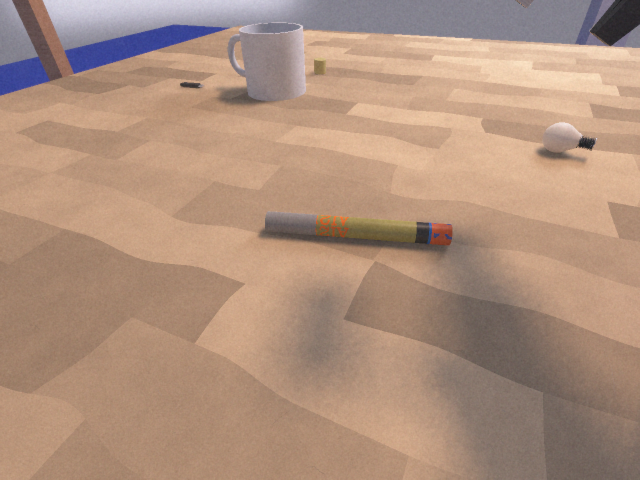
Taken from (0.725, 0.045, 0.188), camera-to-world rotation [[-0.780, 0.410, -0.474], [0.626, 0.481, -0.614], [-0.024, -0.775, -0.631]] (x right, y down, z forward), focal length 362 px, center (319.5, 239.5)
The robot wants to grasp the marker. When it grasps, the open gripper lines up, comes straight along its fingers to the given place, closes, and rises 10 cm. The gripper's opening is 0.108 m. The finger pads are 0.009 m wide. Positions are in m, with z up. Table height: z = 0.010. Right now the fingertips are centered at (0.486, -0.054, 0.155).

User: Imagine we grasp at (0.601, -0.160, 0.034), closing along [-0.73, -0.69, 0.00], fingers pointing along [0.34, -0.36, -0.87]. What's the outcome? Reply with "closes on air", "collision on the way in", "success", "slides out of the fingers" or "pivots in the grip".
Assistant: closes on air
